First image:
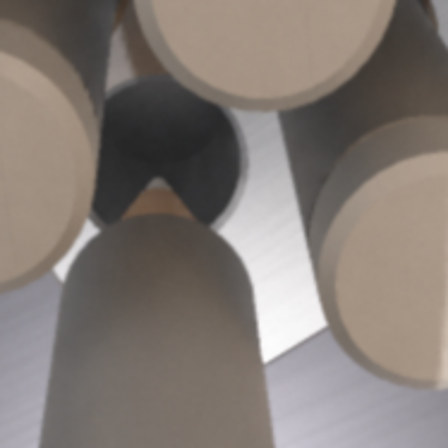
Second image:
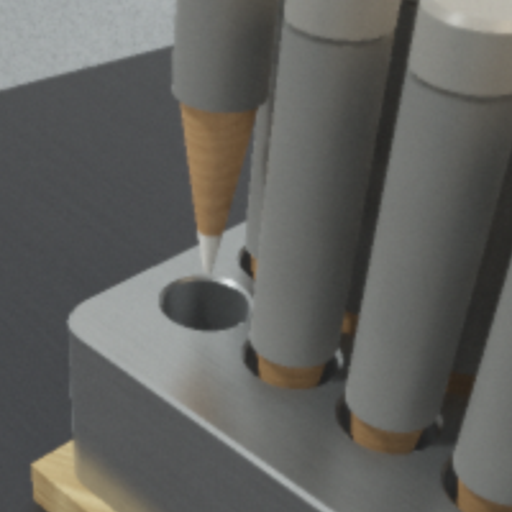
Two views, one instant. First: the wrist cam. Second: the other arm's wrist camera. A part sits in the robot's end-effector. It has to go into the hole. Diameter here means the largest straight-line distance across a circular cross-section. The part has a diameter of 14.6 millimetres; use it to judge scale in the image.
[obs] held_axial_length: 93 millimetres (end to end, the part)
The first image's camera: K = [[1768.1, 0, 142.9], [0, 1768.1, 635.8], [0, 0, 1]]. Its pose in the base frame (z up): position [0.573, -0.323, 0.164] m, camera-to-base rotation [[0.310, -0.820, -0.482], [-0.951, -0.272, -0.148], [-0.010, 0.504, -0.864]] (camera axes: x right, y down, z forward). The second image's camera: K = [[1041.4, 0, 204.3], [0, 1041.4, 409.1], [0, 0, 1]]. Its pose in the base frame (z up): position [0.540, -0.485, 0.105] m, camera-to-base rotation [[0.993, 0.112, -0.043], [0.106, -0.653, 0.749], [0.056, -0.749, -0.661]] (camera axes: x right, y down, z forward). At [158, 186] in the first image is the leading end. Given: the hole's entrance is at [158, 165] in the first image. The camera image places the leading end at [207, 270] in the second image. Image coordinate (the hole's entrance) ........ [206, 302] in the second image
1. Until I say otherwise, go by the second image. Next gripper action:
It's lined up and straight, so guide it straight in.
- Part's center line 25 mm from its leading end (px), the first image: [157, 277]
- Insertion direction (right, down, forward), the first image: [0.01, -0.50, 0.86]
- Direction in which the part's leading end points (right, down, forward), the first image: [0.01, -0.50, 0.86]
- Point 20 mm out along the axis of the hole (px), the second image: [213, 201]
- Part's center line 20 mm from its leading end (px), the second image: [215, 165]
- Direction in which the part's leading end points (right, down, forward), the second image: [-0.06, 0.75, 0.66]
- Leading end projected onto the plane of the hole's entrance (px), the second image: [205, 302]
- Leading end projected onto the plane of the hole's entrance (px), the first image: [158, 166]
